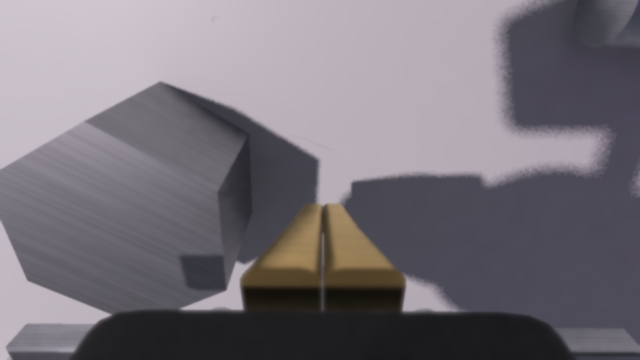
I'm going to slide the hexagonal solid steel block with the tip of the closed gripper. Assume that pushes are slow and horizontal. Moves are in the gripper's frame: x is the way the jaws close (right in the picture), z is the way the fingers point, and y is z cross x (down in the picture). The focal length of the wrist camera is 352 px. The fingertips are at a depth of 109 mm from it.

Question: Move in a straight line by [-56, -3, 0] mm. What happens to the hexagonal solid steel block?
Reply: It slides along with almost no turn.

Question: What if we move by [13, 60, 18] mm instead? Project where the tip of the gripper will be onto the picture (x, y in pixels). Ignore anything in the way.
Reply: [352, 309]

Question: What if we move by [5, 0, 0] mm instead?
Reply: [340, 218]
